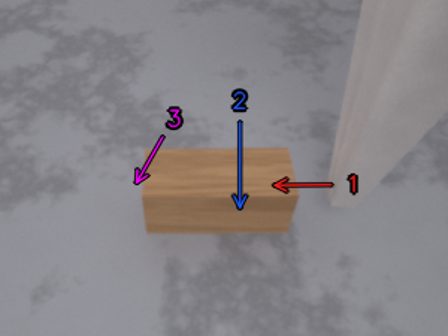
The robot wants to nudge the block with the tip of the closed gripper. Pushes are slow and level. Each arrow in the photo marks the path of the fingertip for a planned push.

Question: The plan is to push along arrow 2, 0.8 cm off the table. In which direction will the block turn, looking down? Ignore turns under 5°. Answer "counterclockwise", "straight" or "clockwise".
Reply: clockwise
